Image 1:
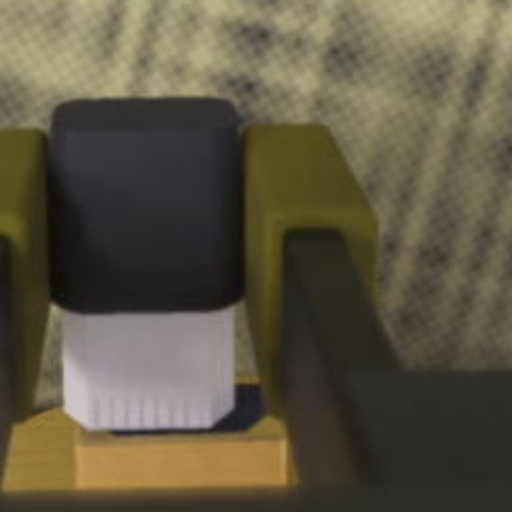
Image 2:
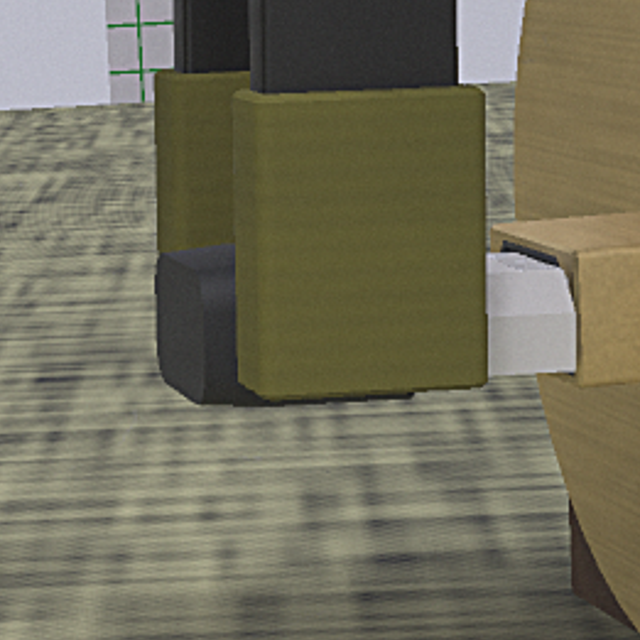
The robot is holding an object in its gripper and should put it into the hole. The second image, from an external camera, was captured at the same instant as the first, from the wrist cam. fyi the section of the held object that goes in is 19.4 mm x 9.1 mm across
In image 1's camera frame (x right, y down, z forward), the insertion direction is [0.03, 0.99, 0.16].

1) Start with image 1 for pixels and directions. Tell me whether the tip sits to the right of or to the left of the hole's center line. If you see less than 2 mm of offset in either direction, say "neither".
left
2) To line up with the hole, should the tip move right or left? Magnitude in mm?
3 mm right
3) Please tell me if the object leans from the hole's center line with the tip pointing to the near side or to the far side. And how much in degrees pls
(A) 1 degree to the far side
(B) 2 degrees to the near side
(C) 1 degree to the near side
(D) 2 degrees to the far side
D
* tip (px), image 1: (149, 407)
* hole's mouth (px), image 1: (178, 409)
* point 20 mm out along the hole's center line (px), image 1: (174, 244)
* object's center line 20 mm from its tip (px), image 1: (146, 244)
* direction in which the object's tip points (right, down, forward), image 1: [0.01, 0.98, 0.20]
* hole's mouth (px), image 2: (532, 303)
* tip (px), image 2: (540, 308)
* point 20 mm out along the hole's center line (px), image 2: (331, 322)
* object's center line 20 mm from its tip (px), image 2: (337, 319)
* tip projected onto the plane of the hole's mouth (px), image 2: (544, 307)
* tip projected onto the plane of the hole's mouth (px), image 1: (149, 410)
